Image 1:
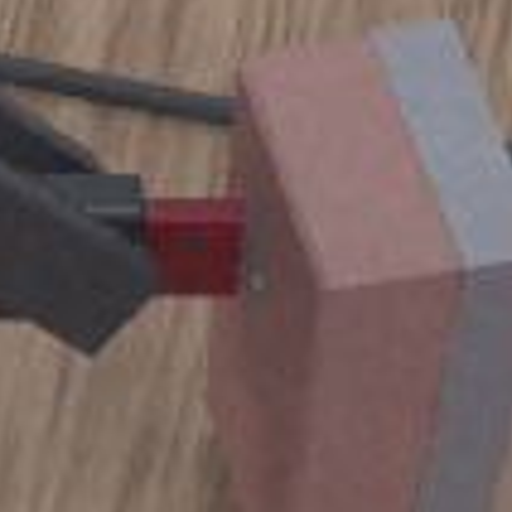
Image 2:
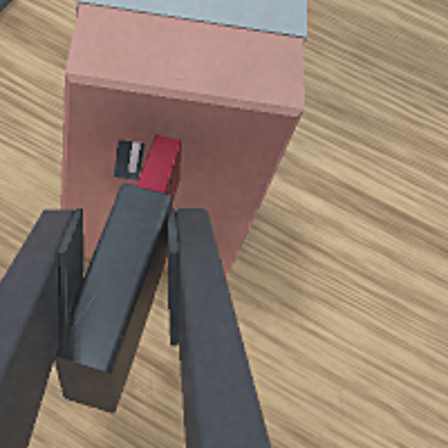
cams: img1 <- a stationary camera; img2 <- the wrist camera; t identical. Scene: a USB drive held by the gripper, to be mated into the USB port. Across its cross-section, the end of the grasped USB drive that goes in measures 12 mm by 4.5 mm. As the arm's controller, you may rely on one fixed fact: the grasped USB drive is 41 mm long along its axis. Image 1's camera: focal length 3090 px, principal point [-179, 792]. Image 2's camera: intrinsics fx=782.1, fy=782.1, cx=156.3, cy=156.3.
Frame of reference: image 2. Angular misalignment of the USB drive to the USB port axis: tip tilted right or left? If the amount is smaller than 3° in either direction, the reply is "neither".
Right
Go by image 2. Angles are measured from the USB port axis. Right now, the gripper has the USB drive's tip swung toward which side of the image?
Right
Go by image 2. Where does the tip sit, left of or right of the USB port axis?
Right
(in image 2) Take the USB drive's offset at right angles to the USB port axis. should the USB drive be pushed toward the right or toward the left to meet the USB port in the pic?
toward the left
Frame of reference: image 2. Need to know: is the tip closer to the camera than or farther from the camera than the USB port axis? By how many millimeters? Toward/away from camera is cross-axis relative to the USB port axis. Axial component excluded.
7.6 mm closer
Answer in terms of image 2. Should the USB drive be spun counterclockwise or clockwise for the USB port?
Clockwise
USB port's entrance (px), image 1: [248, 250]
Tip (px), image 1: [239, 248]
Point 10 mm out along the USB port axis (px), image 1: [169, 262]
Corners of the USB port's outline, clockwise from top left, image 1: [247, 200], [257, 228], [249, 298], [239, 270]
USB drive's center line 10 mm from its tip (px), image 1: [155, 248]
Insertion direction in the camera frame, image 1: [0.98, -0.17, 0.07]
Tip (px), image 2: [168, 158]
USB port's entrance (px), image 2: [128, 160]
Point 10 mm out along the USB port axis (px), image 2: [121, 208]
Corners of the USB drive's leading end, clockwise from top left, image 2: [155, 133], [182, 139], [180, 181], [155, 175]
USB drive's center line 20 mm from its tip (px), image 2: [132, 258]
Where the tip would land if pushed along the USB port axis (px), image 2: [170, 141]
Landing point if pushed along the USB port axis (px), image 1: [267, 243]
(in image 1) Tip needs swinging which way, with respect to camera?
Away from the camera.
